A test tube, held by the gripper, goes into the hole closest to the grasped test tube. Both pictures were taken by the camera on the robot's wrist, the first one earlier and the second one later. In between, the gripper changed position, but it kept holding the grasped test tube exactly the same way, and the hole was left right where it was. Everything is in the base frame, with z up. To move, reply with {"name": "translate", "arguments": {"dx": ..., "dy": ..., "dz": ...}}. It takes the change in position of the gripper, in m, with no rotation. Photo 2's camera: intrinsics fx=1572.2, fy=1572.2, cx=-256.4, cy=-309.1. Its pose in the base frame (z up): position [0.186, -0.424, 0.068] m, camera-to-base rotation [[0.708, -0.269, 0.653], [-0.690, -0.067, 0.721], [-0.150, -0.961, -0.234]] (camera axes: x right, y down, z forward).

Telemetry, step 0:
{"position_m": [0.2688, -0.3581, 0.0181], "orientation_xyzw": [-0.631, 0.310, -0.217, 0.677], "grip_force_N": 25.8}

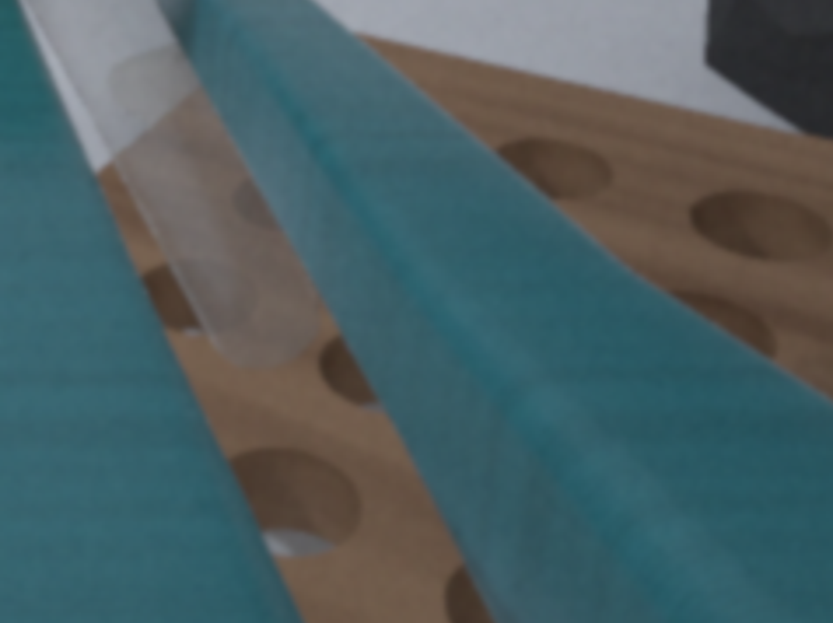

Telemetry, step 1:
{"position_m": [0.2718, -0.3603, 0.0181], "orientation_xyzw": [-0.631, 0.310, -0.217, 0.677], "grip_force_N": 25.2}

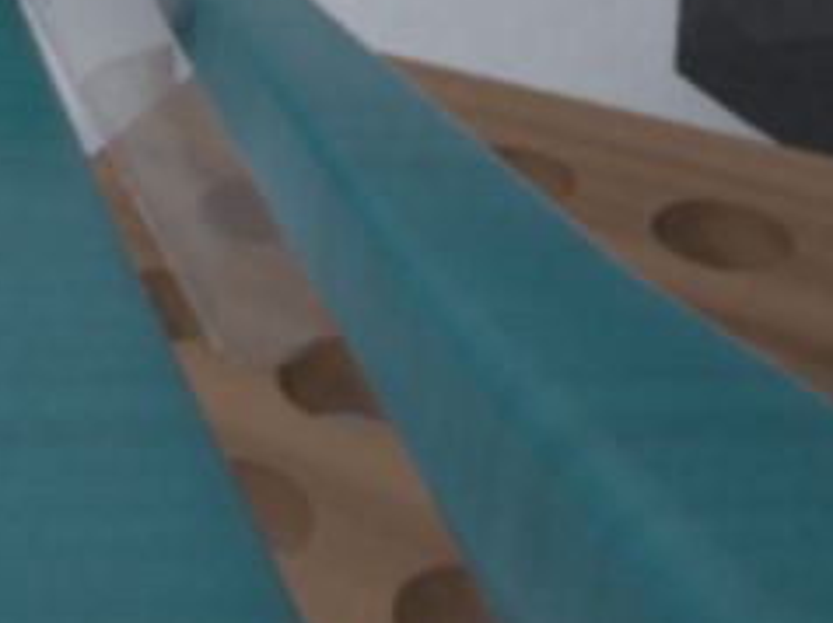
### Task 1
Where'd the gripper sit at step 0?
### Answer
[0.2688, -0.3581, 0.0181]

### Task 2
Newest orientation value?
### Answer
[-0.631, 0.310, -0.217, 0.677]

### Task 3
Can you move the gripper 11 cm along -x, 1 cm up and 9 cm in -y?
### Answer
{"name": "translate", "arguments": {"dx": -0.1100, "dy": -0.0900, "dz": 0.0100}}
